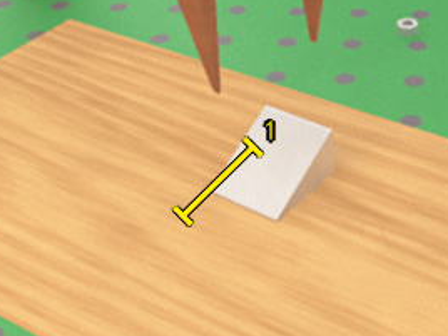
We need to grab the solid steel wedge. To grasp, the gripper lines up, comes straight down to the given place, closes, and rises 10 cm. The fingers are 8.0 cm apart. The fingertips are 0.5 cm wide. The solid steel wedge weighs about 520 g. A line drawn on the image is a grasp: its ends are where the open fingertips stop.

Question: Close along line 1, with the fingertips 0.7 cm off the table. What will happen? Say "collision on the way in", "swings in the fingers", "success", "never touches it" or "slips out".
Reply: collision on the way in
